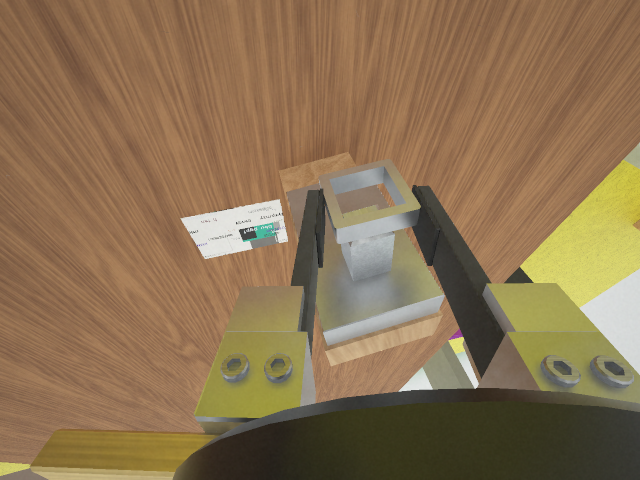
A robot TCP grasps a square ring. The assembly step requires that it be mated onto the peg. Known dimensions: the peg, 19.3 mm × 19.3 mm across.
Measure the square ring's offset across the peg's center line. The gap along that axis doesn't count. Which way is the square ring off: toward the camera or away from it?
Away from the camera, 8 mm.

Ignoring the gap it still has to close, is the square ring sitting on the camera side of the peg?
No

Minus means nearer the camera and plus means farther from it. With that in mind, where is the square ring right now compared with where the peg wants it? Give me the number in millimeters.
+8 mm

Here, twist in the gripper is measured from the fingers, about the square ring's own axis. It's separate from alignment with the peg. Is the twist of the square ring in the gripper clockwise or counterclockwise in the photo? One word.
counterclockwise

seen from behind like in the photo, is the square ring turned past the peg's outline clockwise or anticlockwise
clockwise
